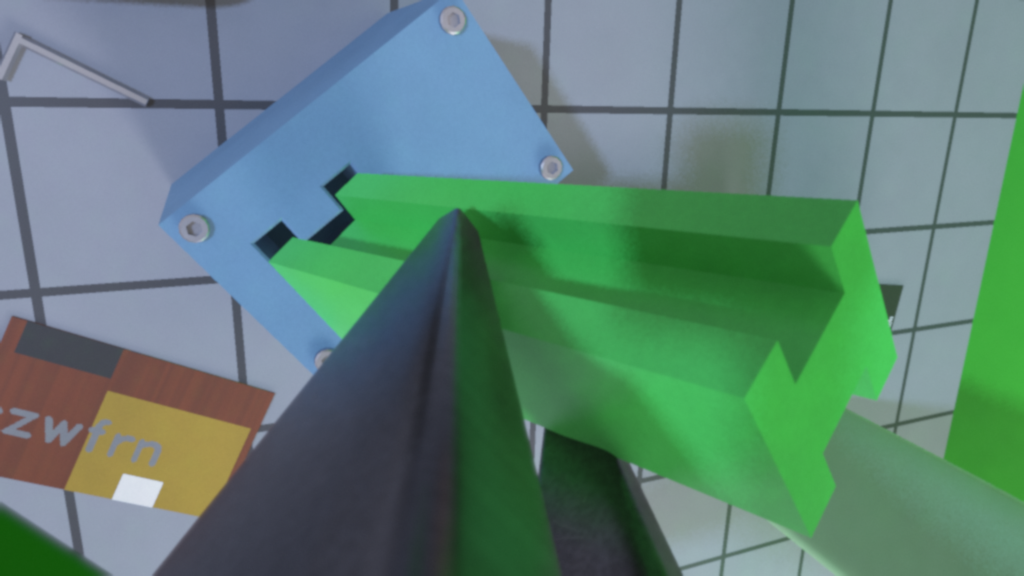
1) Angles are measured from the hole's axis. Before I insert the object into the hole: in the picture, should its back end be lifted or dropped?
Dropped
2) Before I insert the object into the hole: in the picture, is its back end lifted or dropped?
Lifted
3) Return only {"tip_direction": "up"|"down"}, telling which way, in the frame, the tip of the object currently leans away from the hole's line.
{"tip_direction": "down"}
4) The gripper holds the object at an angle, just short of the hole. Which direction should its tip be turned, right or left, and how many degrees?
Right, 19 degrees
